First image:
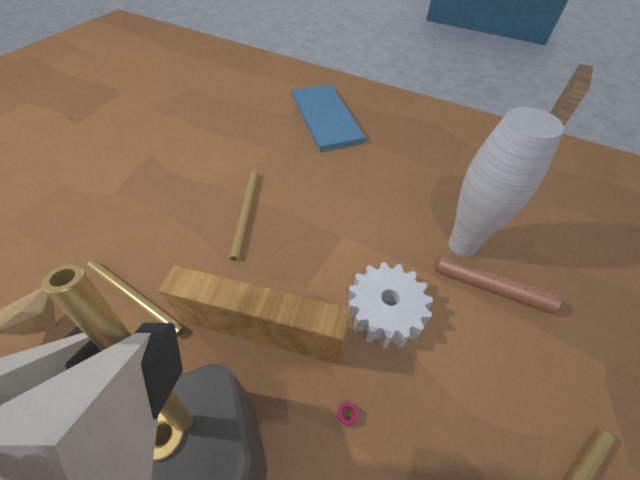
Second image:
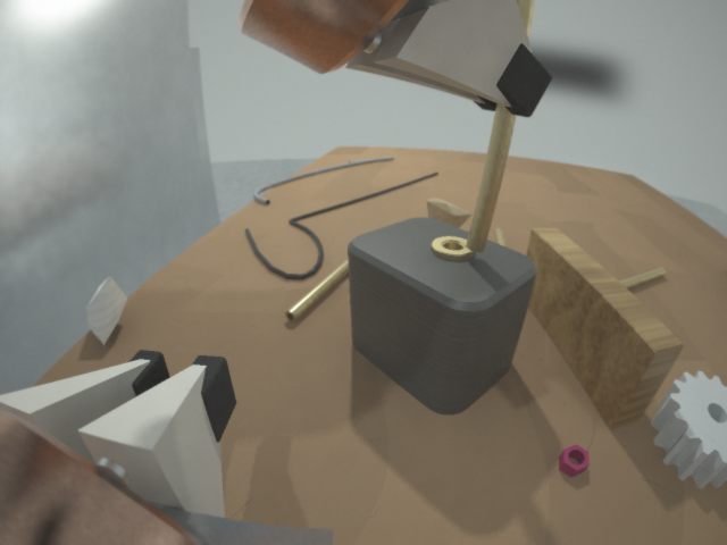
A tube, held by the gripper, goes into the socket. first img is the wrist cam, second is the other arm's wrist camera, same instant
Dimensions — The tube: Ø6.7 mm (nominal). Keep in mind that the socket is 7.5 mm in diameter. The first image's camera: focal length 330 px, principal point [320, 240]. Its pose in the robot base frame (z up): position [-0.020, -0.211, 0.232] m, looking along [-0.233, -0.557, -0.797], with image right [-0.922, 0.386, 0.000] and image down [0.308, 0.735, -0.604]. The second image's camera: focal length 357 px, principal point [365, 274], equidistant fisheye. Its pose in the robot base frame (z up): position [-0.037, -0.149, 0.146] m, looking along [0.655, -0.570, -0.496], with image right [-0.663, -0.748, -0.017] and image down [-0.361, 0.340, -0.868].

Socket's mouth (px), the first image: [160, 434]
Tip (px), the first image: [183, 421]
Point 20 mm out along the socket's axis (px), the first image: [136, 425]
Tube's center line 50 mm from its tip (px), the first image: [135, 364]
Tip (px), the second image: [474, 248]
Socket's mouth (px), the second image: [453, 244]
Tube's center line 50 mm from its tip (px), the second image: [507, 105]
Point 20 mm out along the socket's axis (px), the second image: [457, 192]
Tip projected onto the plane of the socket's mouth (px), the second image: [474, 252]
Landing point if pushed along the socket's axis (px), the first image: [184, 422]
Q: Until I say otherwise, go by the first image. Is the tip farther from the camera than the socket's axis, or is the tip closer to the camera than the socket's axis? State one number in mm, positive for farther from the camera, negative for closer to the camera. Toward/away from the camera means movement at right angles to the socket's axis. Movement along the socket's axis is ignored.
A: -6.4
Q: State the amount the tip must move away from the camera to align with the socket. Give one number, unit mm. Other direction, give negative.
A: 6.4
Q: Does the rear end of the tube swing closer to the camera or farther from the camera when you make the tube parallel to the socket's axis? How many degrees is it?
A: 0 degrees
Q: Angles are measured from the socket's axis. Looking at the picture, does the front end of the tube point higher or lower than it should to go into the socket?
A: lower
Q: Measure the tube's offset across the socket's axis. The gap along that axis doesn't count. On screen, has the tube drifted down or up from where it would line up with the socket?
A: Up
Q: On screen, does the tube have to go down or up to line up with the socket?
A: Down
